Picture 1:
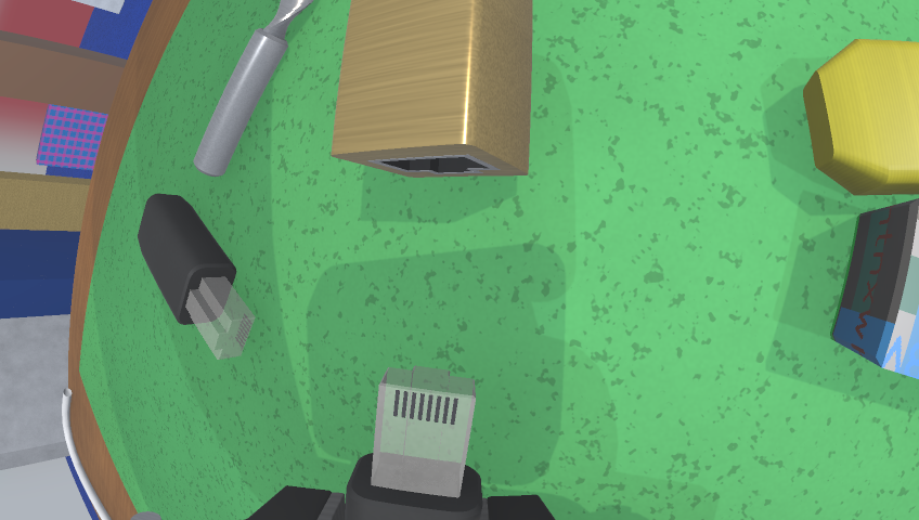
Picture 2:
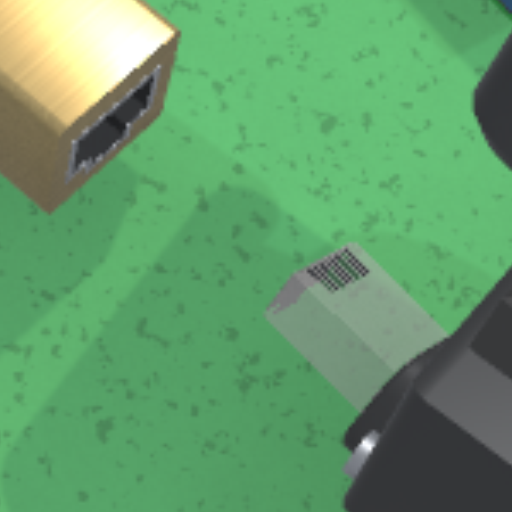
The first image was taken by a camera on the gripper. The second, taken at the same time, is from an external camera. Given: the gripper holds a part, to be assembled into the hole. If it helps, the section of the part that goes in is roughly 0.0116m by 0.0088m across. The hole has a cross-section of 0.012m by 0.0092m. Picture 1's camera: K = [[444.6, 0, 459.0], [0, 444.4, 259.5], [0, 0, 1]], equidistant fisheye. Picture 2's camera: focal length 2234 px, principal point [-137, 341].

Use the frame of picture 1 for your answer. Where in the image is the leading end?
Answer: [429, 381]
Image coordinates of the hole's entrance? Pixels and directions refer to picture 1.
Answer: [433, 164]
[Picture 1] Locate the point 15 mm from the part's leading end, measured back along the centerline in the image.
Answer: [417, 480]
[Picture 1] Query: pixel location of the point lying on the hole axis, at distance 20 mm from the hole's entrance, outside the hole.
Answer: [424, 326]
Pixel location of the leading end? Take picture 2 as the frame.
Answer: [308, 277]
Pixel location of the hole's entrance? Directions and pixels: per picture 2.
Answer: [112, 124]
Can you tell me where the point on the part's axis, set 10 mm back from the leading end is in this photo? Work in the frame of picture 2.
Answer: [375, 344]
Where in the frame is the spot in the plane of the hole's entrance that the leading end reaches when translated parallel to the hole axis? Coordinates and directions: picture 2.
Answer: [119, 118]
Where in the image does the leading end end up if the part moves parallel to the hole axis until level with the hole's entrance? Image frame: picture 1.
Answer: [441, 164]
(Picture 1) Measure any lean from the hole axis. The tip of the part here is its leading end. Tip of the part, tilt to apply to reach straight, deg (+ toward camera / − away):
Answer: -3°
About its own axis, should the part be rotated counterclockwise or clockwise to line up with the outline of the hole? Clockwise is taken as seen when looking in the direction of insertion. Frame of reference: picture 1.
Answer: counterclockwise
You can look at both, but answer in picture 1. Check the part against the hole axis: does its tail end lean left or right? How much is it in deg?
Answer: 4° left
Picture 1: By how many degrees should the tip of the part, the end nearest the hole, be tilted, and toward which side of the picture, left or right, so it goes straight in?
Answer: 4° to the left
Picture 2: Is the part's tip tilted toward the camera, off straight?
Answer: No.
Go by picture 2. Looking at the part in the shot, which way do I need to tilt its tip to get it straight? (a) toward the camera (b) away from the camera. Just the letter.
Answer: a
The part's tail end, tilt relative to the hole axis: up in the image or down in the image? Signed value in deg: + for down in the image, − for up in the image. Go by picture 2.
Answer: 5
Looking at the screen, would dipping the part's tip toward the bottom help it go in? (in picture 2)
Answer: Yes
